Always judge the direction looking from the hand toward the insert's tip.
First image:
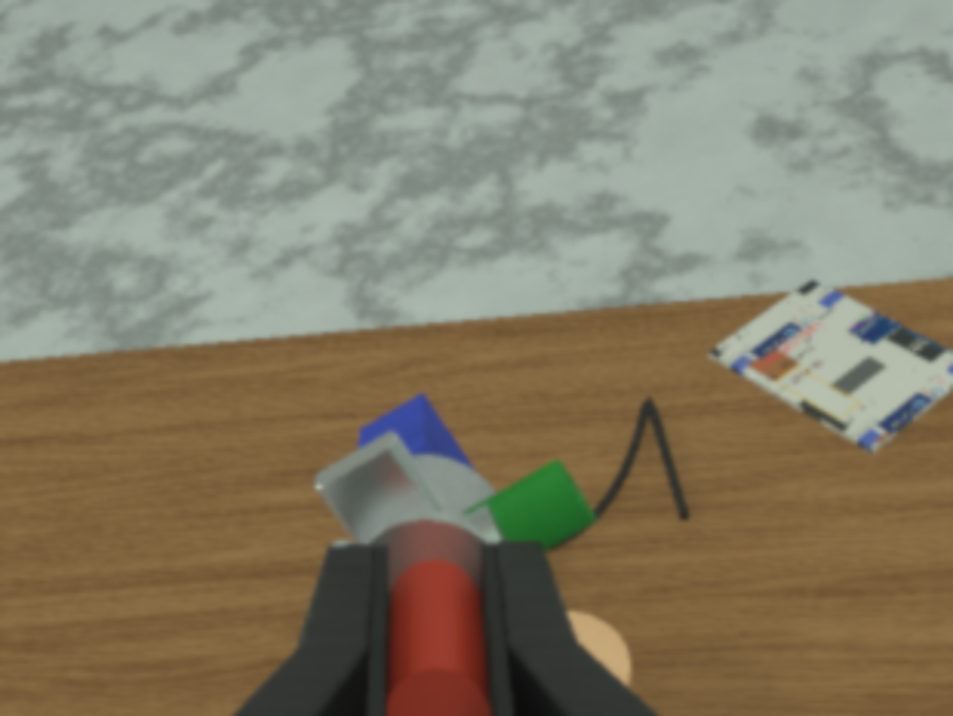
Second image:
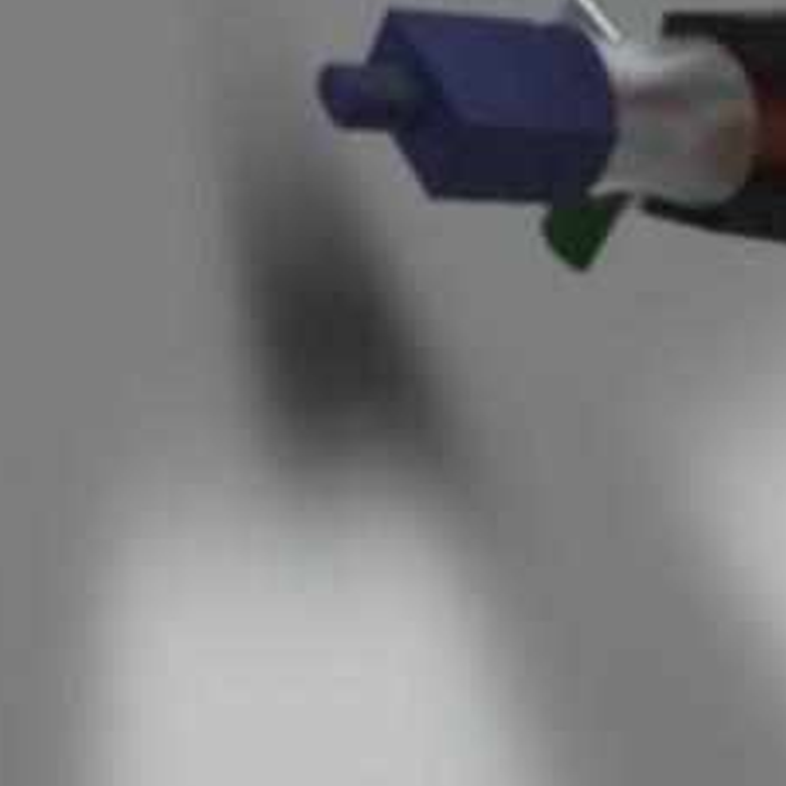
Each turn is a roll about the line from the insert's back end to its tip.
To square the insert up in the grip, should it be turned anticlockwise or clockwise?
clockwise

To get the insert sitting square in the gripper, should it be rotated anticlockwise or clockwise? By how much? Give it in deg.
clockwise, 31°
